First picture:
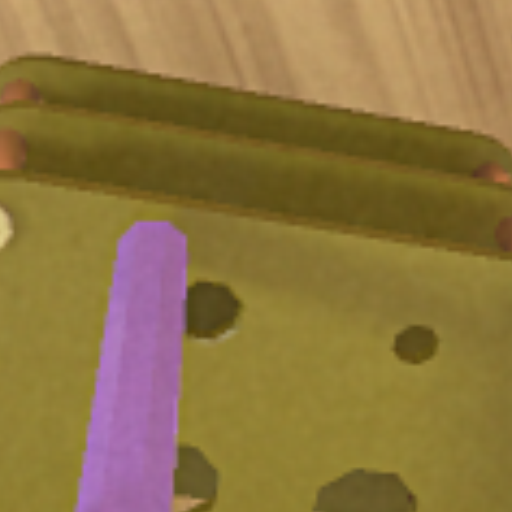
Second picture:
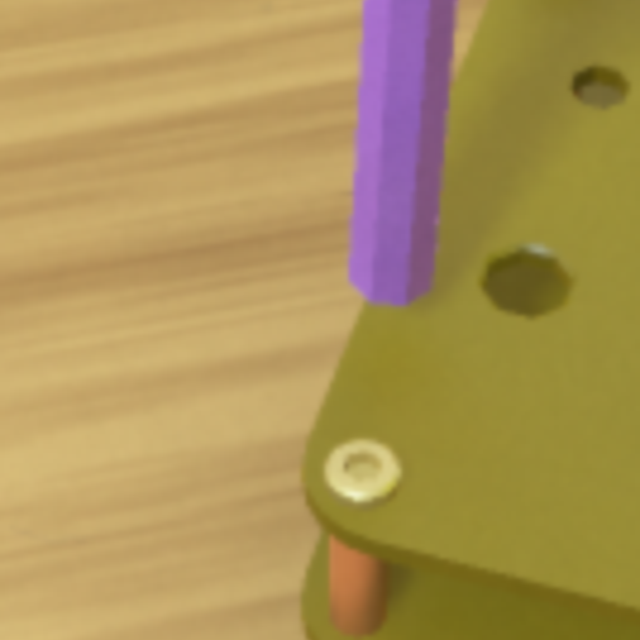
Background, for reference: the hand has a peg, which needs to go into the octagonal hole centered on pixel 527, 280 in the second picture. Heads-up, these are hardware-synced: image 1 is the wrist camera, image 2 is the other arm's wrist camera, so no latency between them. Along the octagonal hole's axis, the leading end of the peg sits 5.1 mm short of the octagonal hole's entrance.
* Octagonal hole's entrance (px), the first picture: (206, 313)
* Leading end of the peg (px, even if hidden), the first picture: (154, 248)
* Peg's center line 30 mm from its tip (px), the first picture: (132, 444)
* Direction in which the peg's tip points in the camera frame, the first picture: [-0.04, -0.41, 0.91]
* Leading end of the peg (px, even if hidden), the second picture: (391, 274)
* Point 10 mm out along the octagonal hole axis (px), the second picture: (535, 198)
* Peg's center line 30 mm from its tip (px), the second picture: (410, 17)
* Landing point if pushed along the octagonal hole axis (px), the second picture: (389, 316)
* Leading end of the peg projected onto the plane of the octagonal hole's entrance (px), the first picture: (155, 223)

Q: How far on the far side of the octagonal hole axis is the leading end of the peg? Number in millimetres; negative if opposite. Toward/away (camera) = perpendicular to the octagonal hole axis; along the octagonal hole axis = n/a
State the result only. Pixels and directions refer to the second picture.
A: -5.0

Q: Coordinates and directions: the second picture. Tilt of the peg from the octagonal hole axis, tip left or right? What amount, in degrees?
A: Left, 1°

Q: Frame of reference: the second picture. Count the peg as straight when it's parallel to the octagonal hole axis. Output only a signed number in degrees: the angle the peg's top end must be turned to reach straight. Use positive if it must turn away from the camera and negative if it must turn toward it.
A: 2

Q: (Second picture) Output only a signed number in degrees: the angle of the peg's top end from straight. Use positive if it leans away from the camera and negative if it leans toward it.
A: -2
